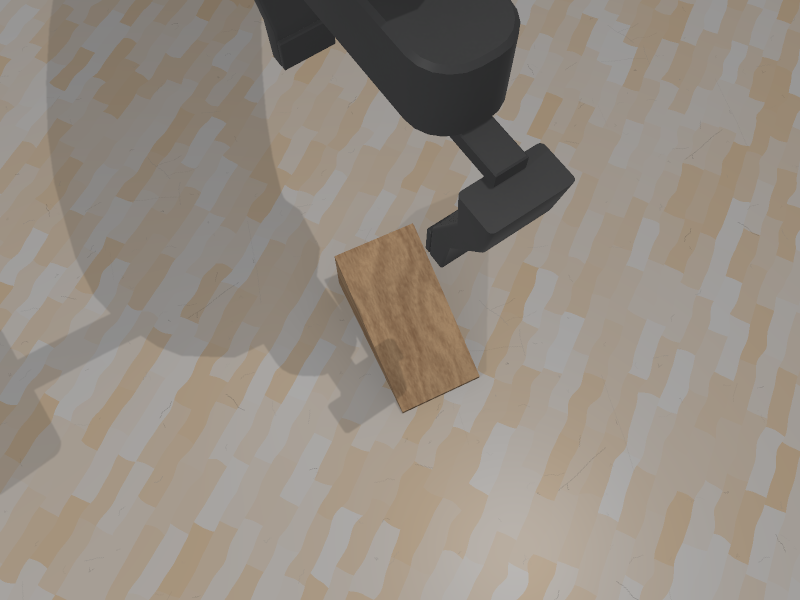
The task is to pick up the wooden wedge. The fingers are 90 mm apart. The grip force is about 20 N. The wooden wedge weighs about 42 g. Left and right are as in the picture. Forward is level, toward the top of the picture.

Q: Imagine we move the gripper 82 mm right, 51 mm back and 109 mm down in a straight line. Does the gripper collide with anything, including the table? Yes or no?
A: No
